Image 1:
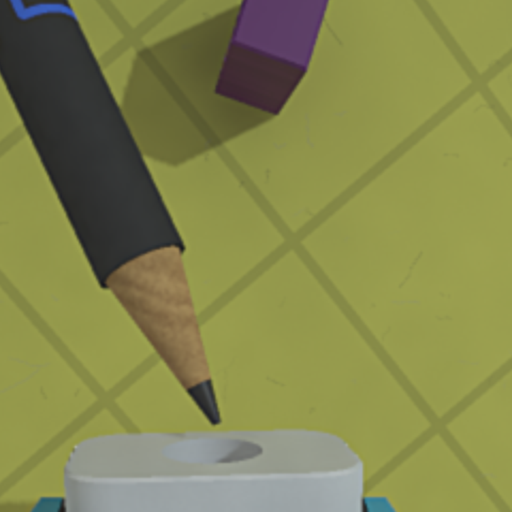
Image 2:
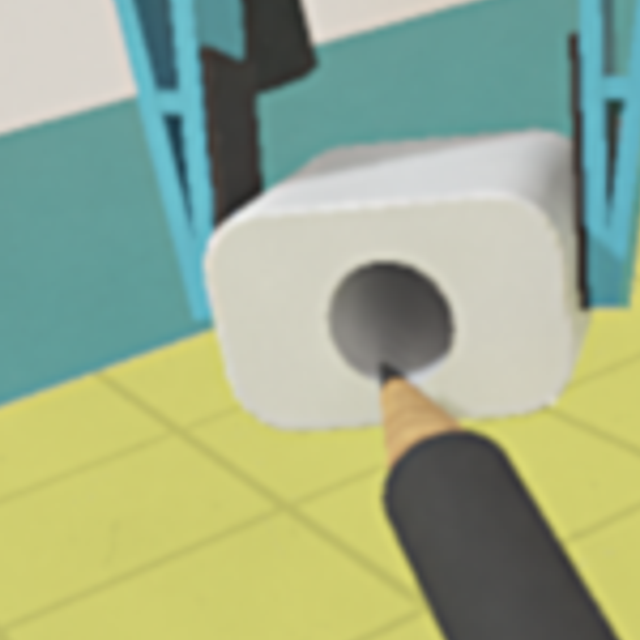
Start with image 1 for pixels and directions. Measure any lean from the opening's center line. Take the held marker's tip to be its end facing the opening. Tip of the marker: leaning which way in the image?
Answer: Right

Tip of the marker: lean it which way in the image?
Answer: Left

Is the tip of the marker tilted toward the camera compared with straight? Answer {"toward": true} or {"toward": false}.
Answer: {"toward": true}

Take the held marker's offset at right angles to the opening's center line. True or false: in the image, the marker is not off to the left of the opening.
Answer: True

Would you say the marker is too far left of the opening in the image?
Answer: No

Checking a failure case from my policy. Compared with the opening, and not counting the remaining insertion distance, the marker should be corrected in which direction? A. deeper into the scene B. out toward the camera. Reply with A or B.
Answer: B

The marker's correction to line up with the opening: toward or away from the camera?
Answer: Toward

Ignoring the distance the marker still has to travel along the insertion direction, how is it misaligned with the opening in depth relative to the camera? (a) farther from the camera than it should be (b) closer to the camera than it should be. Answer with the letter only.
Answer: a
